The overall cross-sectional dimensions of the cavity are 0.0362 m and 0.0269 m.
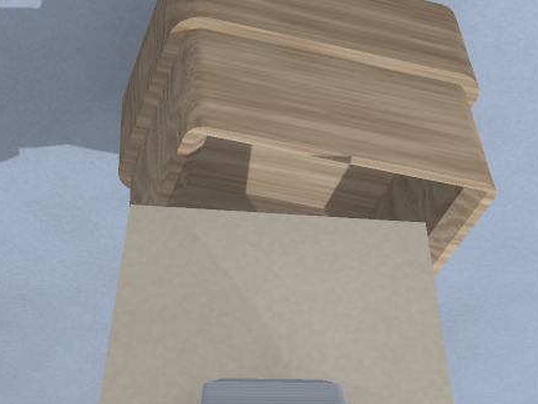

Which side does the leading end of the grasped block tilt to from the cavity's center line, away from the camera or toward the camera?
away
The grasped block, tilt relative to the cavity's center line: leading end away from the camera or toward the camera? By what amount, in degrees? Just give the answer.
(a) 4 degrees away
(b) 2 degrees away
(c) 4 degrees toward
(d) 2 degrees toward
a
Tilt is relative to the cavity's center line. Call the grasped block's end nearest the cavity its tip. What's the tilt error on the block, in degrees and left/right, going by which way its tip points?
4° right
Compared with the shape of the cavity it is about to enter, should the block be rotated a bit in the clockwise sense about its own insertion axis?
Yes
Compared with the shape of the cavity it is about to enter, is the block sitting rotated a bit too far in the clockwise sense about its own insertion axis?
No
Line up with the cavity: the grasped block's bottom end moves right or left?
right
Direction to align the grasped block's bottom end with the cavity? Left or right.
right
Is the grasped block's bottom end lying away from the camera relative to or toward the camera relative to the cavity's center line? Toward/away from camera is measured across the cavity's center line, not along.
toward
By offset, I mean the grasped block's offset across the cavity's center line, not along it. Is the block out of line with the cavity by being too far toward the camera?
Yes
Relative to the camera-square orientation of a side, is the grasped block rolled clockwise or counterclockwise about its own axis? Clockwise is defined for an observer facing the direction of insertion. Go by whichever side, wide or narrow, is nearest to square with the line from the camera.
clockwise
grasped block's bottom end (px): [270, 281]
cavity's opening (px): [303, 236]
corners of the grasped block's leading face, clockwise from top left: [133, 204], [421, 222], [393, 351], [137, 333]
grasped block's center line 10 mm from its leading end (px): [269, 348]
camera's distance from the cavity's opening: 14.4 cm
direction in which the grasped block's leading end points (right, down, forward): [0.08, -0.60, 0.79]
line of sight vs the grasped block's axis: 50 degrees
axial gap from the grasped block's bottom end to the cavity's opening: 11 mm
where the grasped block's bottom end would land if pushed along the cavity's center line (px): [264, 213]
